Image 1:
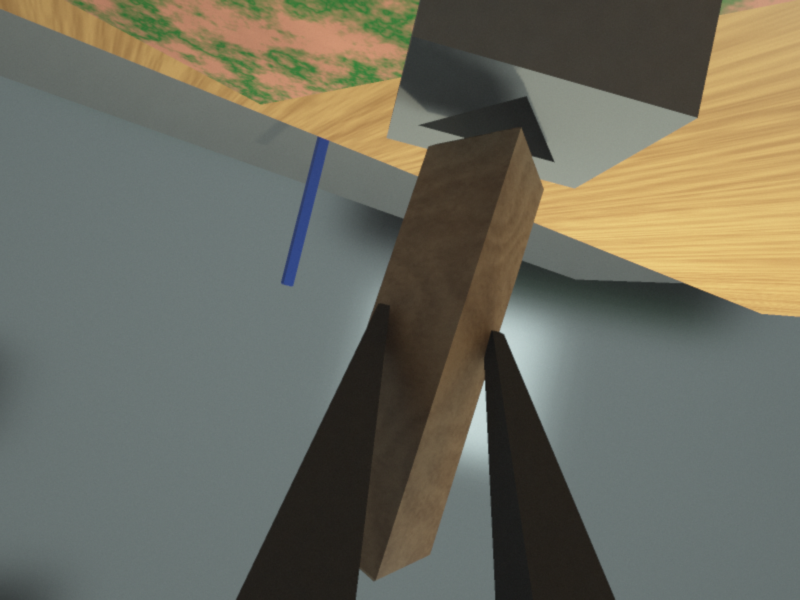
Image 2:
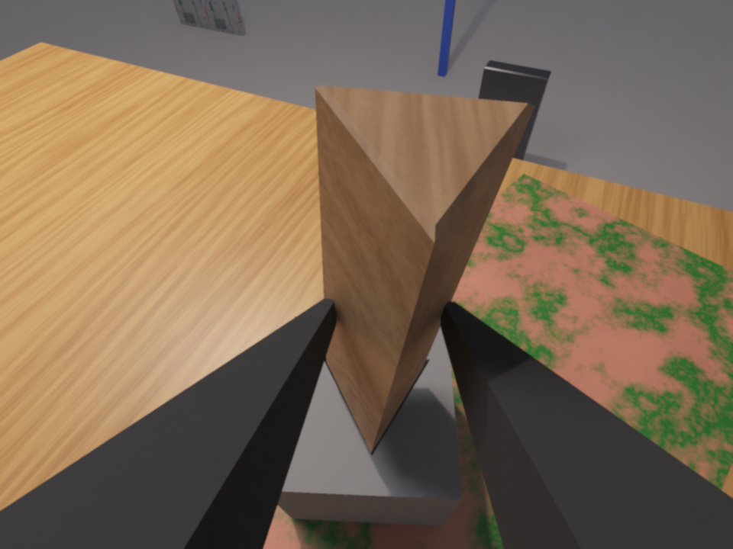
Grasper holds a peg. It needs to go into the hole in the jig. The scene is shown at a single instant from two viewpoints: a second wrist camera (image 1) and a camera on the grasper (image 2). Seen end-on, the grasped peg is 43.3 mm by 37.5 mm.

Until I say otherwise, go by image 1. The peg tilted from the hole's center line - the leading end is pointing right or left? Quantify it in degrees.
5 deg right
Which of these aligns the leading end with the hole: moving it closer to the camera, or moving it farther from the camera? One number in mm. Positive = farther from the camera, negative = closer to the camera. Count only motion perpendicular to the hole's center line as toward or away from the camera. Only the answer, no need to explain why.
6.7
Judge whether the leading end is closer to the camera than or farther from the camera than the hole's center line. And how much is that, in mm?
6.7 mm closer
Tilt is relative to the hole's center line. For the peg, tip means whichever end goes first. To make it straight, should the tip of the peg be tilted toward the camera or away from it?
The tip should be tilted 4° toward the camera.
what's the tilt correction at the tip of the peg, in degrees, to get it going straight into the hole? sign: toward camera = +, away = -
+4°
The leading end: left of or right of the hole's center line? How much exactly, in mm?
1.5 mm right
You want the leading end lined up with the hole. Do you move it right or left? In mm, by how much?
1.5 mm left
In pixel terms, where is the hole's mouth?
[498, 130]
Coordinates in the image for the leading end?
[497, 152]
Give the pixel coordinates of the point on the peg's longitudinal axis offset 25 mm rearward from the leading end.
[474, 223]
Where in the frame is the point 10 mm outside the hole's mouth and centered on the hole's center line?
[491, 158]
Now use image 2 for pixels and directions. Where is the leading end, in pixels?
[373, 393]
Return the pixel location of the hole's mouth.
[374, 387]
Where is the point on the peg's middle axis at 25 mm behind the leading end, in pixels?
[378, 370]
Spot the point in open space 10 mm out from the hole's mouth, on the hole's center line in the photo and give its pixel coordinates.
[374, 378]
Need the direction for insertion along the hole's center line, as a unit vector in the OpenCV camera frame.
[0.03, 0.62, 0.79]
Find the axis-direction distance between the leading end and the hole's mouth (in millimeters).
10.0
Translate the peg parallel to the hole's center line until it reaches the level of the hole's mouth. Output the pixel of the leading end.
[373, 401]
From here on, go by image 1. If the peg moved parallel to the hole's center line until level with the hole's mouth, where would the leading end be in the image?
[504, 123]
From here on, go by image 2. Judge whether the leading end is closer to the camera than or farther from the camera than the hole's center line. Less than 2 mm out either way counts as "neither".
closer
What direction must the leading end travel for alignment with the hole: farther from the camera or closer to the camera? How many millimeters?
6.8 mm farther
